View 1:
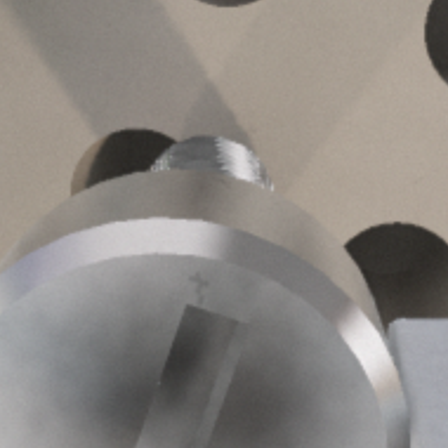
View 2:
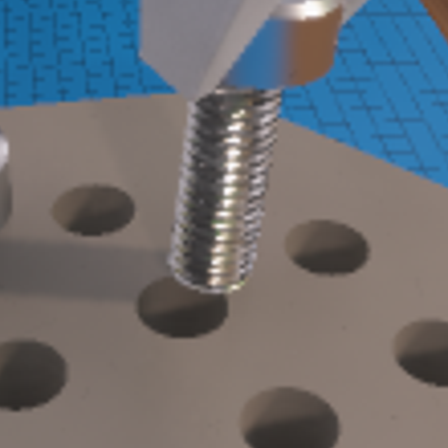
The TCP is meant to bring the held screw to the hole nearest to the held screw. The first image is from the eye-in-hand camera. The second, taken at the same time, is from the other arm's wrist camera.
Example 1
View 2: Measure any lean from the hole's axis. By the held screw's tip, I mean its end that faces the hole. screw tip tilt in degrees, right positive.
-5
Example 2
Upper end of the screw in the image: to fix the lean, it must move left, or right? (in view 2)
left
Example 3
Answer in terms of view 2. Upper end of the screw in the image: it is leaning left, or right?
right
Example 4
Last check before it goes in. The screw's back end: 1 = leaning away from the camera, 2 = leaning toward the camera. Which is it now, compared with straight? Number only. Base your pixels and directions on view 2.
1
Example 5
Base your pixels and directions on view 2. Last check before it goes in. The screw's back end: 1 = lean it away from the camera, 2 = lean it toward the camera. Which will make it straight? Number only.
2
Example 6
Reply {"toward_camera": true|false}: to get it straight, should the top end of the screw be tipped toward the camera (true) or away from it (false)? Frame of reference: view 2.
{"toward_camera": true}
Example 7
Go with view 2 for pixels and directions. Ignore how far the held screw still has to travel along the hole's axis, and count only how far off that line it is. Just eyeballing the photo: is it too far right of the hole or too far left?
It's too far right.
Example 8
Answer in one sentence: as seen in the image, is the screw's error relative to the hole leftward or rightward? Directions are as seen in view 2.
Its error is rightward.
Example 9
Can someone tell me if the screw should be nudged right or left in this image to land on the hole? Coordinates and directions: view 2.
It should be nudged left.
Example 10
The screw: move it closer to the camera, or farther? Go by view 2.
Closer
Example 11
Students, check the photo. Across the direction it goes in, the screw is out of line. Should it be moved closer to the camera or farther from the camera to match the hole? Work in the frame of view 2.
Closer
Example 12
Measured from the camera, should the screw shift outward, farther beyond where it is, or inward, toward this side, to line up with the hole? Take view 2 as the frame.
Inward
